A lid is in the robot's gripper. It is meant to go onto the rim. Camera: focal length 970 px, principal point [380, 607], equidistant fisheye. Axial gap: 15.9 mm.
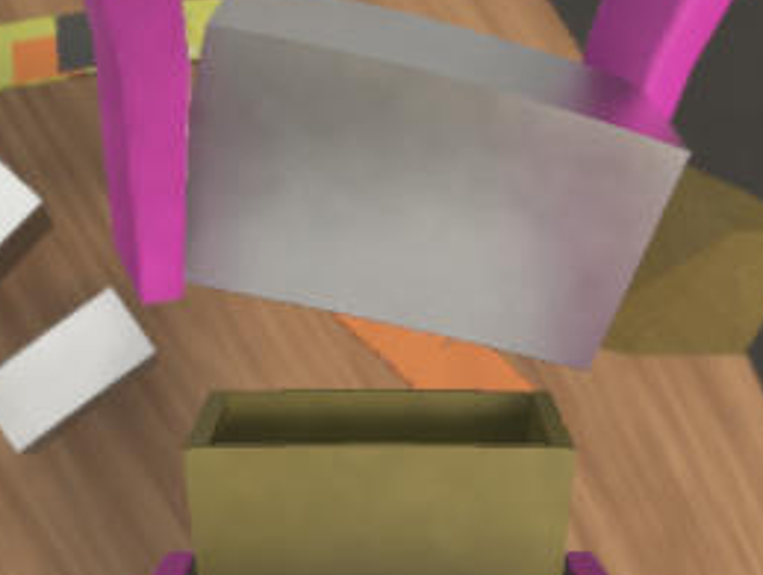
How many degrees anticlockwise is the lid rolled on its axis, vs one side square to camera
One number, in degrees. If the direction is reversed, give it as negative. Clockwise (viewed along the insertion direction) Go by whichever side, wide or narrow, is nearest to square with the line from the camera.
8
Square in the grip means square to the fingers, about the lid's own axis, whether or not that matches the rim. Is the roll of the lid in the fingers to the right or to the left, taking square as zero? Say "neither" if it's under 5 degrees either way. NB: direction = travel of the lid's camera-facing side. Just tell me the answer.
Left
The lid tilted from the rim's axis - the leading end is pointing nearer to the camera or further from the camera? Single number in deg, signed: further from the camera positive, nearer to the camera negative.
15
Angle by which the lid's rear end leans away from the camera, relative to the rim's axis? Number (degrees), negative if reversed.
-15
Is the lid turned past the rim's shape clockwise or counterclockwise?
counterclockwise
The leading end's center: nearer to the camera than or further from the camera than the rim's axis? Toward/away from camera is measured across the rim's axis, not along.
Further
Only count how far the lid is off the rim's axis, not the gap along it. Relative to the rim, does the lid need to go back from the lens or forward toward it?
Forward toward the lens, 6.6 mm.
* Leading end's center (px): [381, 274]
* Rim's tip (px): [380, 415]
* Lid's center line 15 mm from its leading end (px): [415, 163]
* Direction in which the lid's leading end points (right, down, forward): [-0.25, 0.64, 0.72]
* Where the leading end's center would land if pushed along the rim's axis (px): [381, 396]
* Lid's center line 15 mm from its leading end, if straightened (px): [381, 151]
